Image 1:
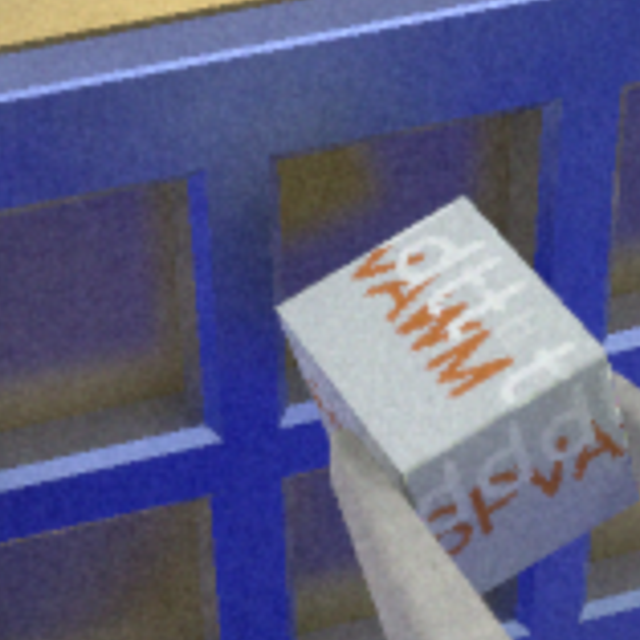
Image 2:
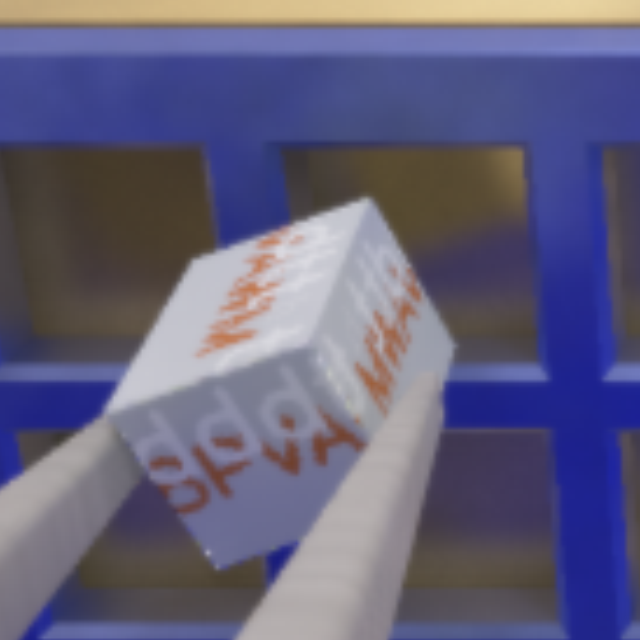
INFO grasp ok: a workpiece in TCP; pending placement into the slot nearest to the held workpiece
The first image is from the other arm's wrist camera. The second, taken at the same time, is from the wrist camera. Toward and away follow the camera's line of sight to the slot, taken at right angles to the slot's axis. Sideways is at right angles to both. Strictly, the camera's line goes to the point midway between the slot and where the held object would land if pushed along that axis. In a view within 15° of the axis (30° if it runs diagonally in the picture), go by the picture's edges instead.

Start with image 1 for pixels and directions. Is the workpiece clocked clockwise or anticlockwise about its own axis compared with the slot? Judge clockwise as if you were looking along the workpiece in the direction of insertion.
anticlockwise
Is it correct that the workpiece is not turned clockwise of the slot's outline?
Yes
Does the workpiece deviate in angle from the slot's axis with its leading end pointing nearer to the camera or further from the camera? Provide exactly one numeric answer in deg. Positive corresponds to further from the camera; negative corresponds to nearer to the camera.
-9
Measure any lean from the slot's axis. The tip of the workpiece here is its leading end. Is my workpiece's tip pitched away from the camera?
No.
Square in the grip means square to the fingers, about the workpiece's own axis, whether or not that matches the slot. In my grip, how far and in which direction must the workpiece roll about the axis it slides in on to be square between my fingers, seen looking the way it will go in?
19° clockwise
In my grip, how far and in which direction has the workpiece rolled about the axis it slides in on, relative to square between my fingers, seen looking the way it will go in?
19° counterclockwise
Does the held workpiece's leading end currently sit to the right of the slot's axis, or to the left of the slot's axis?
left
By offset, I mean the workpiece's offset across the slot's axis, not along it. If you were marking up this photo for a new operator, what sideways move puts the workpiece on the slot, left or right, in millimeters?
Right, 4.2 mm
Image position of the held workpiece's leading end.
(394, 326)
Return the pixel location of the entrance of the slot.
(415, 268)
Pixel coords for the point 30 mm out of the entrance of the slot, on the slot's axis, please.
(567, 456)
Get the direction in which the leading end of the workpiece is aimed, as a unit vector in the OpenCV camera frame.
[-0.40, -0.69, 0.60]
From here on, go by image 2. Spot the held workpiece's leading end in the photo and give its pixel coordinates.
(327, 302)
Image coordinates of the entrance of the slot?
(409, 264)
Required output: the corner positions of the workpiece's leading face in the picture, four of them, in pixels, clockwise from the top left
(194, 259), (370, 196), (455, 344), (287, 403)
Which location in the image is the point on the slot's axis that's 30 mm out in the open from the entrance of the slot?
(287, 436)
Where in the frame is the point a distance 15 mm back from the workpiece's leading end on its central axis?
(283, 406)
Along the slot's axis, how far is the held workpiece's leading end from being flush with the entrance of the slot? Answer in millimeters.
7.9 mm
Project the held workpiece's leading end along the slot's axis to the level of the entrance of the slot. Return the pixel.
(357, 264)
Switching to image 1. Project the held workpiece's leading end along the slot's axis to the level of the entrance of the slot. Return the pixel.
(360, 280)
